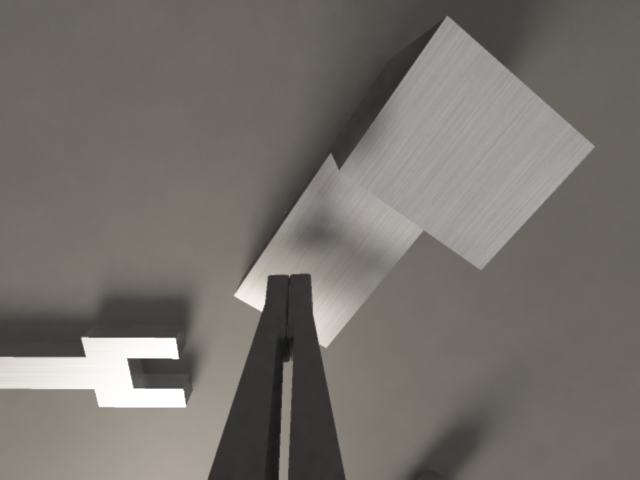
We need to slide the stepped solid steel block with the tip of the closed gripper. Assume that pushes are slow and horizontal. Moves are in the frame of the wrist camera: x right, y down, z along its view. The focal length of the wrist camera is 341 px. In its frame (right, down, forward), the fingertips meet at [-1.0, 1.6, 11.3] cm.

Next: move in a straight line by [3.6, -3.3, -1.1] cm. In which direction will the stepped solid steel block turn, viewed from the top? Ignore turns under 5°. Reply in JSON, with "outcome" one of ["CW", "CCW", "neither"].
{"outcome": "neither"}
